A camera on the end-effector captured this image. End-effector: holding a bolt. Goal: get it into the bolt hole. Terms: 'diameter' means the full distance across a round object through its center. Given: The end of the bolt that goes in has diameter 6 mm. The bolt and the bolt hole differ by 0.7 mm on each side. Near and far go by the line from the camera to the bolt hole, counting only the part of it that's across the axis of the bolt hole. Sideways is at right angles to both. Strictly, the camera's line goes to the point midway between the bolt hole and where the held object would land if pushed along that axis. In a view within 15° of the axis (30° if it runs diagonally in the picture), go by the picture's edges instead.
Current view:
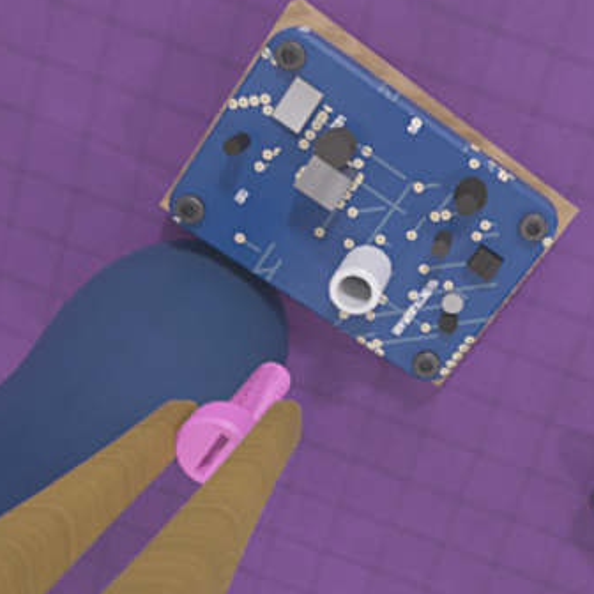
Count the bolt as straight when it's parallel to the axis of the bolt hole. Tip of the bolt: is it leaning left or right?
Right.

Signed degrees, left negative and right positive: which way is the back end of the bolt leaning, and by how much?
-4°

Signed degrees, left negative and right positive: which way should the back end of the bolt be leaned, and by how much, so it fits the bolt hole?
+4°

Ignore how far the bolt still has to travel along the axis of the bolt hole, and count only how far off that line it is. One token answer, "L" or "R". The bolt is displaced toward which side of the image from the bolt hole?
L

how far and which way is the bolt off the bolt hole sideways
4.5 mm left

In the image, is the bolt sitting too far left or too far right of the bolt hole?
Left
